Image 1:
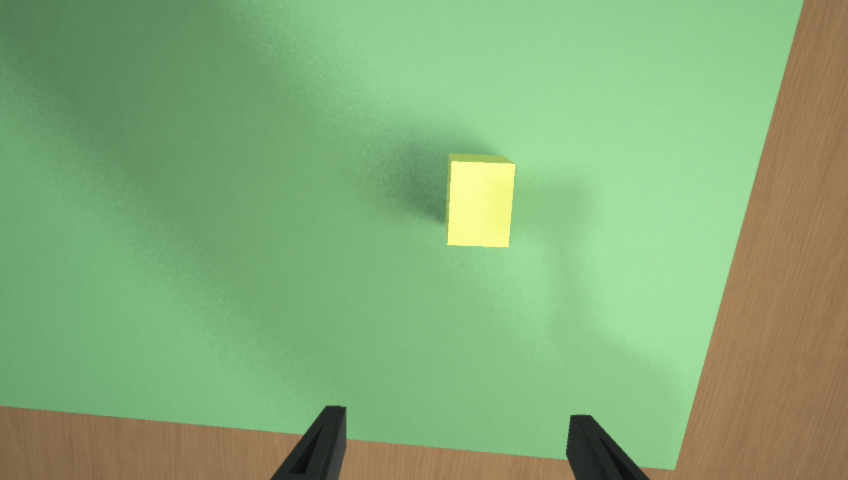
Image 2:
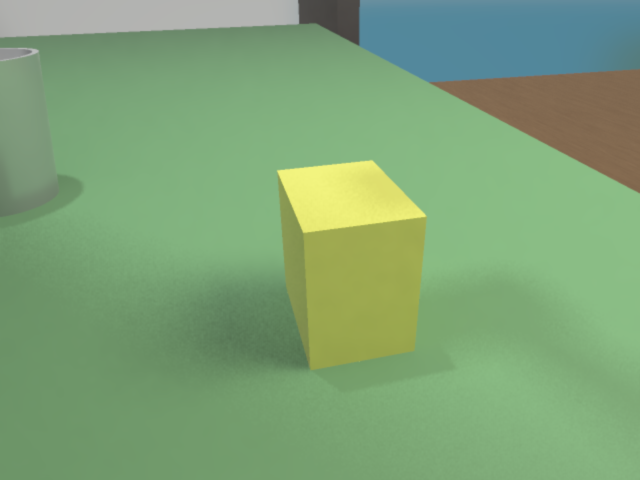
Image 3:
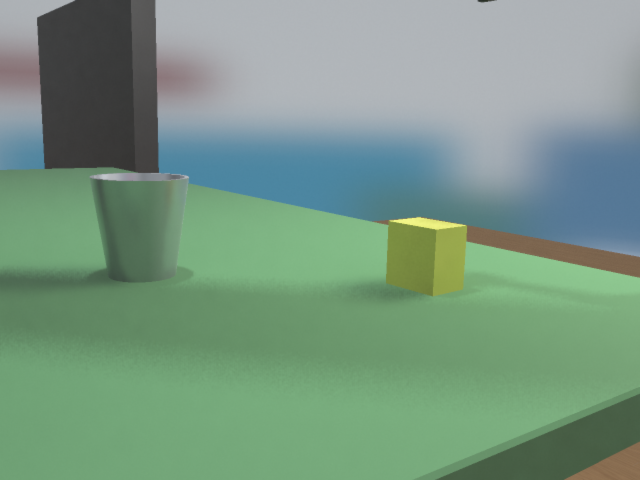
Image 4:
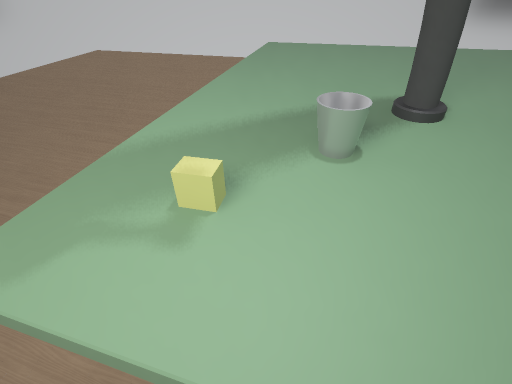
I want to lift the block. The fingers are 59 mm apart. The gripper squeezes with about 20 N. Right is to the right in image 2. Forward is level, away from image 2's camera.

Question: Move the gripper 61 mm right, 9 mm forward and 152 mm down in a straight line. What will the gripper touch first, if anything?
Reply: Nothing
